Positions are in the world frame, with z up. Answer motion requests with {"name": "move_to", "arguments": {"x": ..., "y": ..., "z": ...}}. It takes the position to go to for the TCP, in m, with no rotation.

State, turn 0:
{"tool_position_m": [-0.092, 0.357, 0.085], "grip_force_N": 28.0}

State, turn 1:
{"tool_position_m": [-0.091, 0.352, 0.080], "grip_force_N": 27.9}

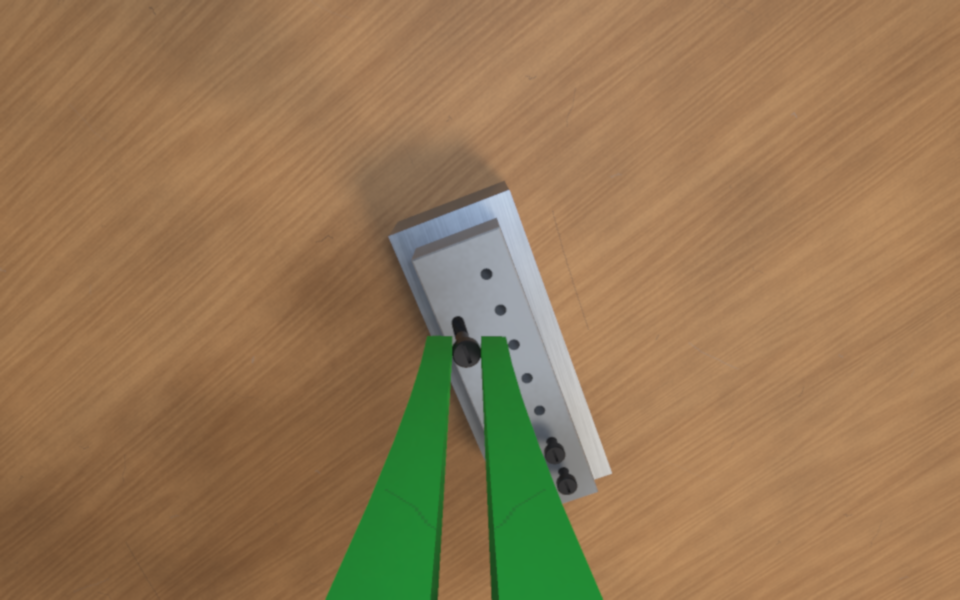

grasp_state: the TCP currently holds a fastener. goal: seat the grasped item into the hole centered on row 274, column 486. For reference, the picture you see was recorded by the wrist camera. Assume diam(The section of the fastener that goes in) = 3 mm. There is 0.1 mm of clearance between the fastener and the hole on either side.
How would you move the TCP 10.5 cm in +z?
{"name": "move_to", "arguments": {"x": -0.091, "y": 0.352, "z": 0.185}}
